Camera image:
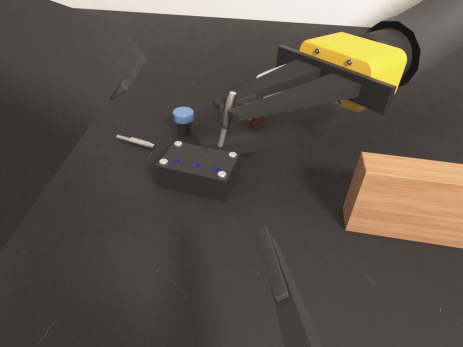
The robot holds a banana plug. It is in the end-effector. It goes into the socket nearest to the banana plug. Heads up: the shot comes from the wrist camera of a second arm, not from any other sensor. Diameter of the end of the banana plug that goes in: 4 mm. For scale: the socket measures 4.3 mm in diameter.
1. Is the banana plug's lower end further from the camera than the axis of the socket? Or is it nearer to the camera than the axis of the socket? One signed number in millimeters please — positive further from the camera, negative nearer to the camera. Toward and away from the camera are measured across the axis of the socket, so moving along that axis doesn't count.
-0.5
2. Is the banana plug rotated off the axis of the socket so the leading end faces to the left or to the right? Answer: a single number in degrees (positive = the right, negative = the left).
-11.1
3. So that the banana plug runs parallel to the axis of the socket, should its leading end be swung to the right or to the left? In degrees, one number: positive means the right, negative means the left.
11.1
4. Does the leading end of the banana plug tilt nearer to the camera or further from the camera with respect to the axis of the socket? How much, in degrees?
further, 0.9°
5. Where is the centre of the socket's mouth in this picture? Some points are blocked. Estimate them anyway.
[216, 169]
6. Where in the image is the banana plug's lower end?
[219, 146]
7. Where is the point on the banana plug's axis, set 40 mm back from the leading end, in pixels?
[231, 100]
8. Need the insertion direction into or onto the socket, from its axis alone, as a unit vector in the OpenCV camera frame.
[-0.03, 0.79, 0.61]
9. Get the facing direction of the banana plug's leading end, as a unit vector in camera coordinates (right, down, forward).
[-0.22, 0.76, 0.61]
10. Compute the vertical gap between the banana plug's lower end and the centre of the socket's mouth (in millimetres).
22.7 mm
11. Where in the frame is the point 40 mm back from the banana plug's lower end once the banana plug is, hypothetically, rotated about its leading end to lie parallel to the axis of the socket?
[220, 98]
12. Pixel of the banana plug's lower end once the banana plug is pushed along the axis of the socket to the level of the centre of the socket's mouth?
[219, 169]
